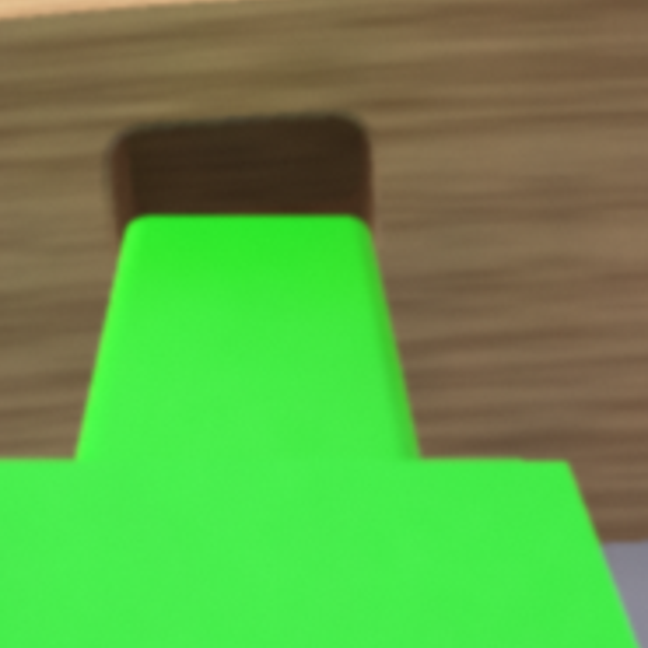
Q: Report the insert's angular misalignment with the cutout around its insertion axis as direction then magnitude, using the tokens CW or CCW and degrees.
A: CW 4

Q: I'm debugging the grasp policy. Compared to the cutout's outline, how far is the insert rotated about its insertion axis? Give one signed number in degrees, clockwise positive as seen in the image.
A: 4°

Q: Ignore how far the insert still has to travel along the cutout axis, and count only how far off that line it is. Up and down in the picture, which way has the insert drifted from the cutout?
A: Down

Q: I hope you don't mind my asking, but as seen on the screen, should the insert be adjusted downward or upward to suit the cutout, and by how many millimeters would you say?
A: Upward, 4.1 mm
